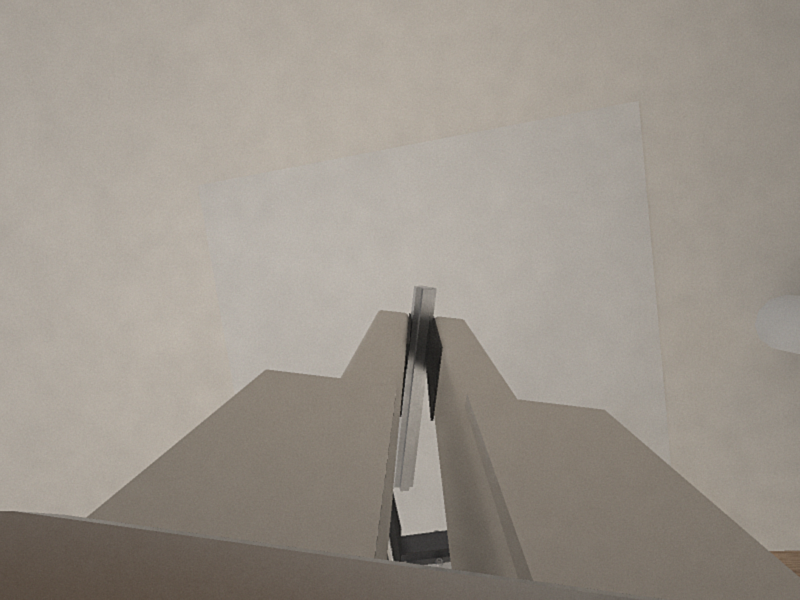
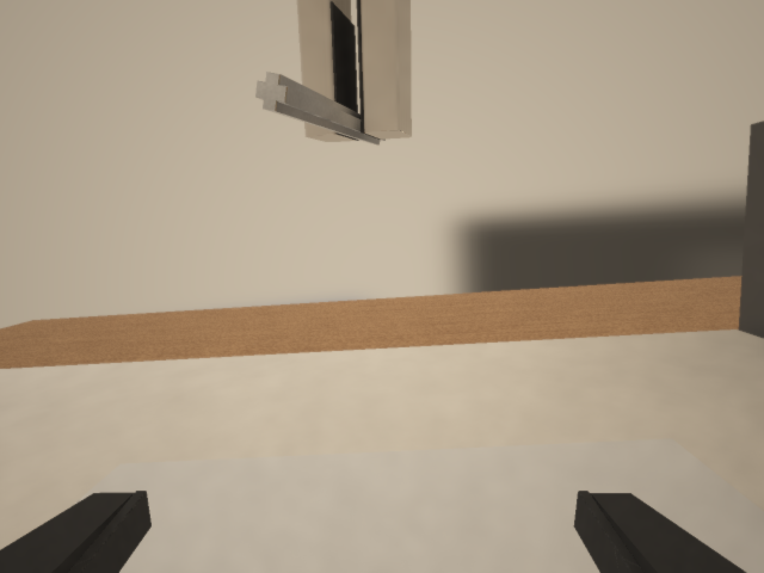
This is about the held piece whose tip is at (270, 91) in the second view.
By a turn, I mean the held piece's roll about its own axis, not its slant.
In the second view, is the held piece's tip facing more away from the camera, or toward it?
toward
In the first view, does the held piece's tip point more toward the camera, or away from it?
away
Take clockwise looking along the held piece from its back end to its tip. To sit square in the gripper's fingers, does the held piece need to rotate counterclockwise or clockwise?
clockwise
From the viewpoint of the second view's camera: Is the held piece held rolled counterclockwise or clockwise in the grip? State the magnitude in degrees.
clockwise, 14°
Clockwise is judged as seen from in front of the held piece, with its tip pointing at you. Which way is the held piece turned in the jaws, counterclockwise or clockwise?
clockwise
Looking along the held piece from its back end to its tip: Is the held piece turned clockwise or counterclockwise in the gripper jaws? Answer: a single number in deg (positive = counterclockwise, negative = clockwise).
14
